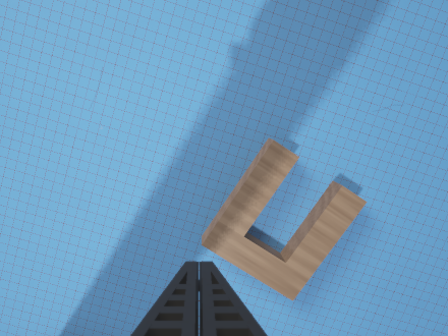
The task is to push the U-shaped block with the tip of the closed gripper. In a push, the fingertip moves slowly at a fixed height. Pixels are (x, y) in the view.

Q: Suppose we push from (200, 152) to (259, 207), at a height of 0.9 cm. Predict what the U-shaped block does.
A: It slides along with almost no turn.
